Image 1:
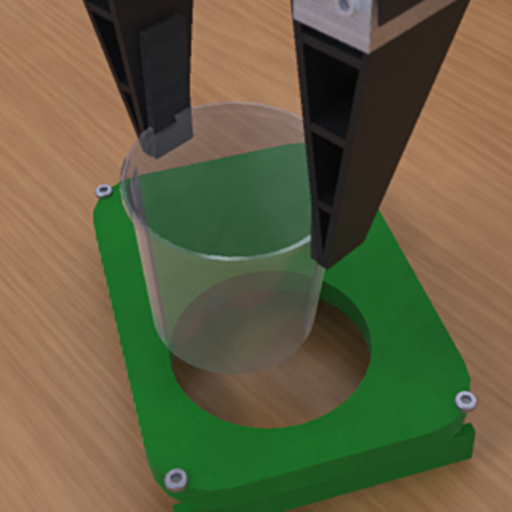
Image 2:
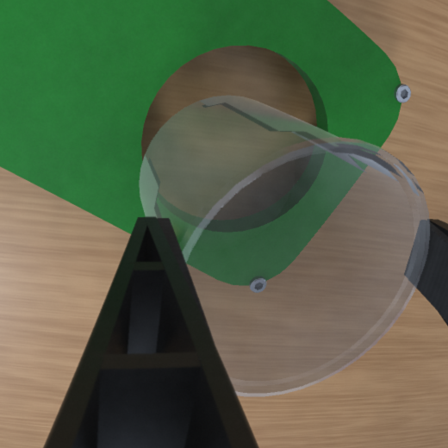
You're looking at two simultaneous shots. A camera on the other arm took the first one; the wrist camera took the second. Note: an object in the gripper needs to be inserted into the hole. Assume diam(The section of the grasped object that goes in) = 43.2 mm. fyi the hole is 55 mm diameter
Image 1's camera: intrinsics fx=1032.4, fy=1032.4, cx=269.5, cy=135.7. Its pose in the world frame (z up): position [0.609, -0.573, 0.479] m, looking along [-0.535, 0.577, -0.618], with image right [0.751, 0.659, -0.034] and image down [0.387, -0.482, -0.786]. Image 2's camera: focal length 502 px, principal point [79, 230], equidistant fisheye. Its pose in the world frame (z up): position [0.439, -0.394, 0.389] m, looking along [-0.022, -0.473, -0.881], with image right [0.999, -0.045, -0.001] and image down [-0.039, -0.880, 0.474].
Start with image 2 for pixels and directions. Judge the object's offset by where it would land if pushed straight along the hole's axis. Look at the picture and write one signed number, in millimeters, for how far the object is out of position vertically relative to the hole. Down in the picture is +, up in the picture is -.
+5.0 mm
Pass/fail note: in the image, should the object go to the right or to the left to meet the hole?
To the right
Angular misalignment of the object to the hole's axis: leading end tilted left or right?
Left
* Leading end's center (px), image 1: [233, 306]
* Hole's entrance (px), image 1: [270, 343]
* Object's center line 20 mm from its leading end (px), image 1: [234, 255]
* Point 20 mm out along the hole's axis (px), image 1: [267, 292]
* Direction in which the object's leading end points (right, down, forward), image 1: [-0.03, 0.74, 0.67]
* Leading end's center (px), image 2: [222, 178]
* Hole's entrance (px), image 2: [239, 144]
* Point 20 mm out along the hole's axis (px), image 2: [263, 171]
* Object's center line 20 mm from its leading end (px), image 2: [252, 213]
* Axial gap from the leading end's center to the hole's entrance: 0.0130 m
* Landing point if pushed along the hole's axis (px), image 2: [210, 160]
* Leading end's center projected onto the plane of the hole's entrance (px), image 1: [236, 338]
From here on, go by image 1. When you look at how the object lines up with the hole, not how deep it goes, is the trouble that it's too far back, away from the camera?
Yes
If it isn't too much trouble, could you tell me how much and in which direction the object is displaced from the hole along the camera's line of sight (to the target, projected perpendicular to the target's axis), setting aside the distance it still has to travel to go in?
2.5 mm away from the camera
